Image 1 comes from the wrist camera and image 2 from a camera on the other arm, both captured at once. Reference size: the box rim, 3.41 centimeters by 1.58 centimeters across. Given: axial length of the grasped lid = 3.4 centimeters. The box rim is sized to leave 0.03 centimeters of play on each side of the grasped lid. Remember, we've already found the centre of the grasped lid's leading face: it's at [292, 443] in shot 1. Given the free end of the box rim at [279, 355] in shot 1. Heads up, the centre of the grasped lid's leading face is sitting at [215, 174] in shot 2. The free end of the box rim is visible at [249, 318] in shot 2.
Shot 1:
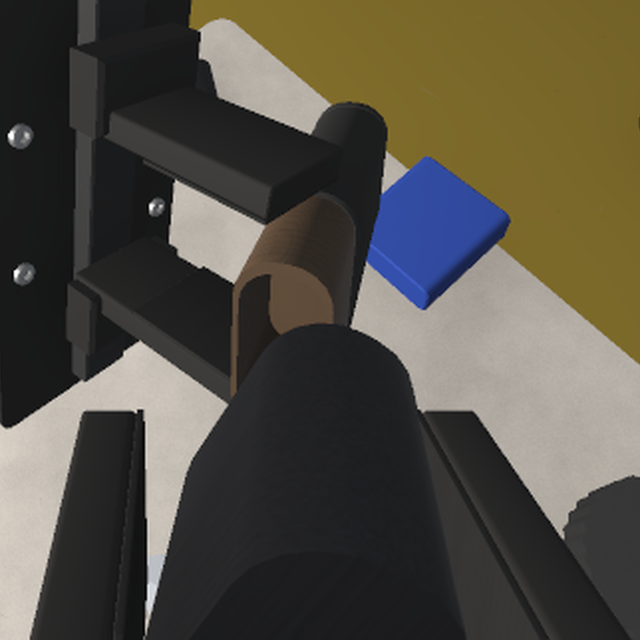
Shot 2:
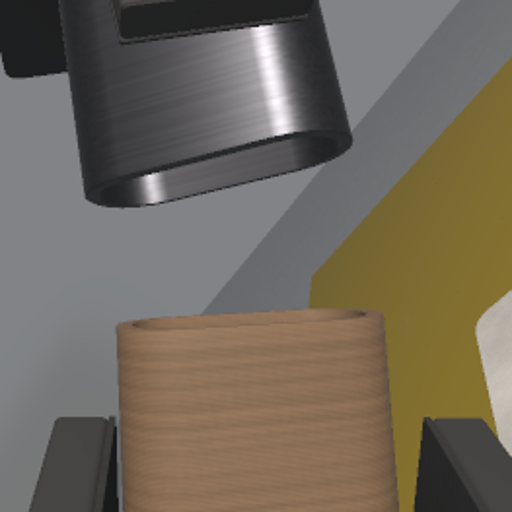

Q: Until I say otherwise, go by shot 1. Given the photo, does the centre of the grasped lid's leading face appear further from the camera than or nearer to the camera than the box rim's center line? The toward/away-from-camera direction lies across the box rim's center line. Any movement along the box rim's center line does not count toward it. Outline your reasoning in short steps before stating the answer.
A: Shot 1: leading end at [292, 443], box rim at [279, 355]
Shot 2: leading end at [215, 174], box rim at [249, 318]
Let g be the gap along the axis, d the offset away from shot 1's camera, and s the offset to the right in shot 1
s ≈ 5.7 mm
In shot 1 it looks 9.7 mm out along the axis: 0.64 g + 0.77 d - 0.03 s = 9.7
In shot 2 it looks 19.9 mm out along the axis: 0.99 g + 0.1 s = 19.9
Solving: g = 19.5 mm, d = -3.4 mm
Final answer: Nearer
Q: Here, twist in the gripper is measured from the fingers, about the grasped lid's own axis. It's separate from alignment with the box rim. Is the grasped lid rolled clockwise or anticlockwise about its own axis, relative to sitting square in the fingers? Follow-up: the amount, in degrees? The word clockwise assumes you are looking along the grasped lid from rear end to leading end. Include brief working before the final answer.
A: Across its leading end, its midline runs from [226, 406] to [360, 480]
Square in the fingers, that would run from [217, 433] to [371, 453]
So it's rolled about 27° clockwise
Final answer: Clockwise, 27°
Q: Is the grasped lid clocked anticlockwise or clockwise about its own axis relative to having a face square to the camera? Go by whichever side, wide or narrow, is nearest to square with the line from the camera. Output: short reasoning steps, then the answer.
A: Across its leading end, its midline runs from [226, 406] to [360, 480]
Square to the camera, that would run from [217, 433] to [371, 453]
So it's rolled about 27° clockwise
Final answer: Clockwise
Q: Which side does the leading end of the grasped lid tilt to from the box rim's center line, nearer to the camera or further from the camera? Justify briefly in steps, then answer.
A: Leading end at [292, 443]
20 mm back along its center line: [286, 572]
If it were straight, that would be at [254, 578]
The difference has a component of 15.6 px nearer to the camera
At about 6.18 px/mm, that's 15.6 / 6.18 = 2.5 mm
Its rear end leans asin(2.5 / 20) = 7° that way, so its leading end points further from the camera
Final answer: Further
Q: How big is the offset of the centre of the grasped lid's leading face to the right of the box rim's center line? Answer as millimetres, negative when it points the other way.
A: 5.7
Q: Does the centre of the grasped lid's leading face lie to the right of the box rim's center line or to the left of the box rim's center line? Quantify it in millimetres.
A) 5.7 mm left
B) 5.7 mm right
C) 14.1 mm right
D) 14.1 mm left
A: B
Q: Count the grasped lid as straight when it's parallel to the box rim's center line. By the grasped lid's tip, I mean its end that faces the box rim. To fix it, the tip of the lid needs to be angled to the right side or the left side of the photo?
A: It needs to be angled to the right side.
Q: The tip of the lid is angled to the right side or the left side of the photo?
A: It is angled to the left side.
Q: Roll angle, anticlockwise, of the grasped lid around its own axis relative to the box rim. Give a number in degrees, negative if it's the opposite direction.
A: -26
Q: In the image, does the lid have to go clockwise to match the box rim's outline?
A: No.
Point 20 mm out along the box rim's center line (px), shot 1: [245, 446]
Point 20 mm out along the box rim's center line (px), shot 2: [240, 164]
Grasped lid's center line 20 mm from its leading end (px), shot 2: [191, 46]
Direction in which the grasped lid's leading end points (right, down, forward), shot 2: [0.16, 0.95, -0.25]
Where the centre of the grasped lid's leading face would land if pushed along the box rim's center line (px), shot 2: [223, 315]
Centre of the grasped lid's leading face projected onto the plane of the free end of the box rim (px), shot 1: [318, 353]
